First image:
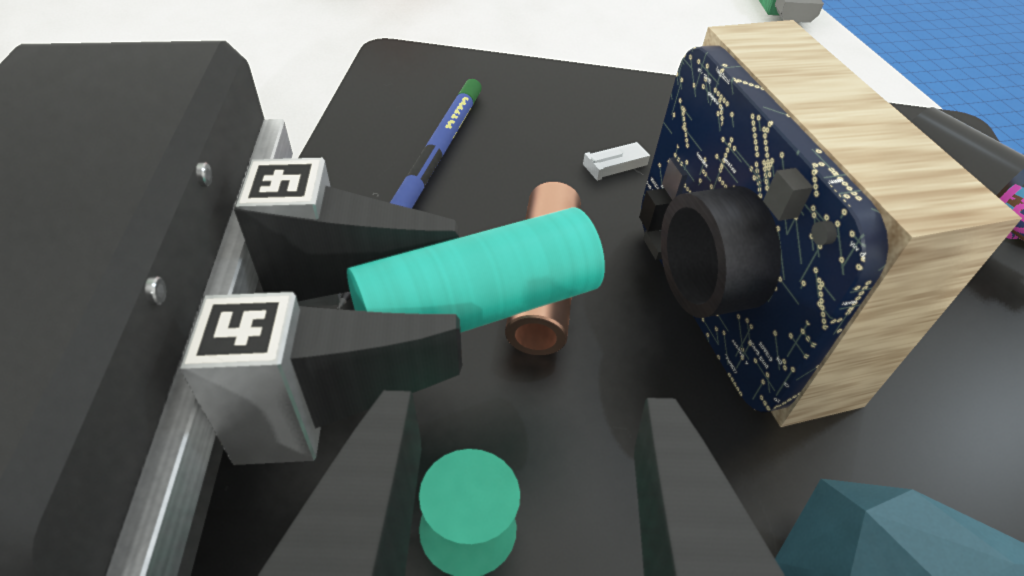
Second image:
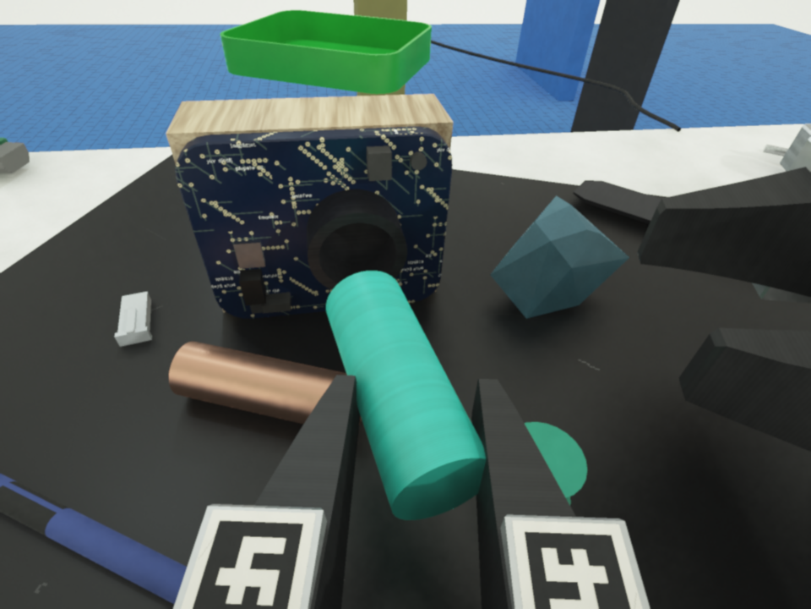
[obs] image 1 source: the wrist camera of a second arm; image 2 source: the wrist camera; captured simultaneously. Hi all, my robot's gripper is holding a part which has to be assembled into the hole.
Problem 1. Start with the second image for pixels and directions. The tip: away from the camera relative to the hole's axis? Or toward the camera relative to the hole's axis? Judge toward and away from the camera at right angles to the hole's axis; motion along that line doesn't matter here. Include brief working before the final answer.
The second image: tip at (364, 301), hole at (358, 256)
The first image: tip at (582, 248), hole at (690, 256)
Let g be the gap along the axis, d the offset away from the second image's camera, and s the offset to the right in the second image
s ≈ -0.7 mm
In the second image it looks 11.9 mm out along the axis: 0.59 g + 0.81 d = 11.9
In the first image it looks 24.4 mm out along the axis: 0.88 g + 0.33 d - 0.35 s = 24.4
Solving: g = 30.2 mm, d = -7.3 mm
Final answer: toward

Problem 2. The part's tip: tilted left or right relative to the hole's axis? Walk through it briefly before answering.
Tip at (364, 301)
50 mm back along its center line: (436, 471)
If it were straight, that would be at (395, 480)
The difference has a component of 42.0 px right
At about 5.37 px/mm, that's 42.0 / 5.37 = 7.8 mm
Its rear end leans asin(7.8 / 50) = 9° that way, so its tip points left
Final answer: left

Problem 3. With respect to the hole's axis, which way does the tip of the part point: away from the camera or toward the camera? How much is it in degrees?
toward, 1°

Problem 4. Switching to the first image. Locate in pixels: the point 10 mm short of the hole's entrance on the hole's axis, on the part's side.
(655, 262)

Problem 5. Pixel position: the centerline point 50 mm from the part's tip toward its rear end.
(379, 309)

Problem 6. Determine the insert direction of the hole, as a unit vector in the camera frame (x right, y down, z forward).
[0.96, -0.16, 0.24]

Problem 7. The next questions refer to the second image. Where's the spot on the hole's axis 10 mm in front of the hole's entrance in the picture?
(361, 275)

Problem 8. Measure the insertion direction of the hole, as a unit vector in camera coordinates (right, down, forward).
[-0.18, -0.66, 0.73]

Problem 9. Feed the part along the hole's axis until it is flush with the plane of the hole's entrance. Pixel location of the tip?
(352, 237)

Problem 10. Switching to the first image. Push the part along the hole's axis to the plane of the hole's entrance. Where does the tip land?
(696, 231)

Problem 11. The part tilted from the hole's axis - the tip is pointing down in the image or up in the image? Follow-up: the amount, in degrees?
up, 7°

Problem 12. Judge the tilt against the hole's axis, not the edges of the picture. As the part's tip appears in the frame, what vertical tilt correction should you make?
Tip tilted down

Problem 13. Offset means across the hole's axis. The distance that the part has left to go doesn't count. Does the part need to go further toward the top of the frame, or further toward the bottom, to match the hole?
Further toward the bottom

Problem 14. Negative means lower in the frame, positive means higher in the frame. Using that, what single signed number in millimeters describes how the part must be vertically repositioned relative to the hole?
-6.0 mm

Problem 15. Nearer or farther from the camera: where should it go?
farther

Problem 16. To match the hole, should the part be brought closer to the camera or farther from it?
Farther
